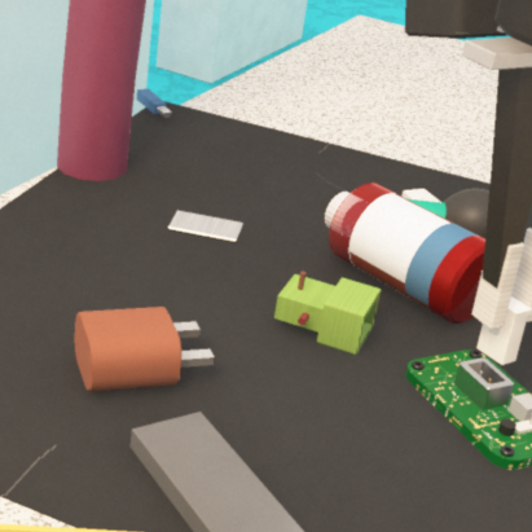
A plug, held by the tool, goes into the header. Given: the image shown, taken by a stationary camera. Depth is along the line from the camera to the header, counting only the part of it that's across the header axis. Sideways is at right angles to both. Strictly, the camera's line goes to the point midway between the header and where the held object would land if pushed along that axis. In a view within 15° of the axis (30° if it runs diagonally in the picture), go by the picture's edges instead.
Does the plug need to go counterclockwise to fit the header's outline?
No

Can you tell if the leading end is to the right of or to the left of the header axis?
right

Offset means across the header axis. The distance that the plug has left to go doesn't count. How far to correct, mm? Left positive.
2 mm

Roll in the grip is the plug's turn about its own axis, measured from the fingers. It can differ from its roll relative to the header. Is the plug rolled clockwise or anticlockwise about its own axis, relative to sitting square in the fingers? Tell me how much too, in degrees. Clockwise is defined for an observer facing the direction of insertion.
7 deg anticlockwise

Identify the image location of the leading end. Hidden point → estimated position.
x=495, y=354

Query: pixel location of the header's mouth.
x=486, y=372

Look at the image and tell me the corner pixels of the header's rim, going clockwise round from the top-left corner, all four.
x=467, y=364, x=483, y=361, x=506, y=380, x=489, y=384

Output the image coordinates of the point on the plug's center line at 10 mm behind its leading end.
x=501, y=334

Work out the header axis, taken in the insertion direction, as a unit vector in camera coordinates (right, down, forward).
[-0.08, 0.86, 0.51]

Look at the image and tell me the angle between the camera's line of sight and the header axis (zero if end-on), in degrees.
58

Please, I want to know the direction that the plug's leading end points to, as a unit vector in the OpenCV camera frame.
[-0.06, 0.87, 0.48]

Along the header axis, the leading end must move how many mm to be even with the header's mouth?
11 mm

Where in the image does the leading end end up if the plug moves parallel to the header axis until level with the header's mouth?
x=489, y=375
